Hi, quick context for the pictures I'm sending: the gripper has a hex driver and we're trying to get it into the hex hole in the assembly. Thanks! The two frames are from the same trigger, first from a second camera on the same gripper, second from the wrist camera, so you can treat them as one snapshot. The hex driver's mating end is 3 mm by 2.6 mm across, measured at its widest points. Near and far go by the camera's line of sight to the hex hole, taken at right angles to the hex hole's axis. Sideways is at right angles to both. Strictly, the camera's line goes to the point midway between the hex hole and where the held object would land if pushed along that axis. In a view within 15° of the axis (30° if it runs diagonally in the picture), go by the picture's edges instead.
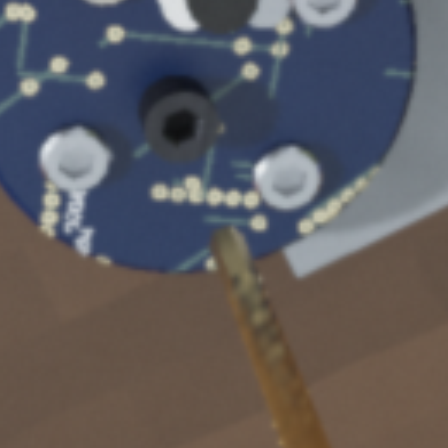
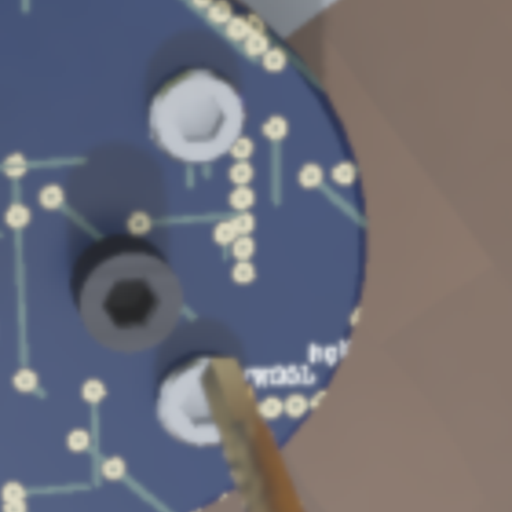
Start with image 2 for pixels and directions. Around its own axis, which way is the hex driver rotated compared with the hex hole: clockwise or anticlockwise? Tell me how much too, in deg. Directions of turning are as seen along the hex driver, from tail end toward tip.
clockwise, 3 degrees
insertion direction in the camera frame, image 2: [-0.08, -0.29, 0.95]
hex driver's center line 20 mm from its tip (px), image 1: [266, 343]
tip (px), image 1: [225, 240]
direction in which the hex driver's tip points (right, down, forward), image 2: [-0.02, -0.32, 0.95]
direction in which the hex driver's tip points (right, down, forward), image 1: [-0.02, -0.32, 0.95]
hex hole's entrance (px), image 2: [131, 303]
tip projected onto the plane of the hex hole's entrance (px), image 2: [165, 283]
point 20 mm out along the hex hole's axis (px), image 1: [218, 221]
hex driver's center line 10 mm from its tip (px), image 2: [247, 442]
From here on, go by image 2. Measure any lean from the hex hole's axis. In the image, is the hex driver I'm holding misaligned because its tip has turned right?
Yes
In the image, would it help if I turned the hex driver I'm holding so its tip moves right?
No
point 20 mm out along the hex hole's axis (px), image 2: [188, 407]
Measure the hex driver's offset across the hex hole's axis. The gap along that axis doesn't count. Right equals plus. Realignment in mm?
-2.7 mm
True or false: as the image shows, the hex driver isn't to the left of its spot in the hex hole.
True
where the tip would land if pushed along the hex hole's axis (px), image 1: [191, 152]
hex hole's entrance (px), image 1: [182, 128]
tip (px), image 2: [221, 377]
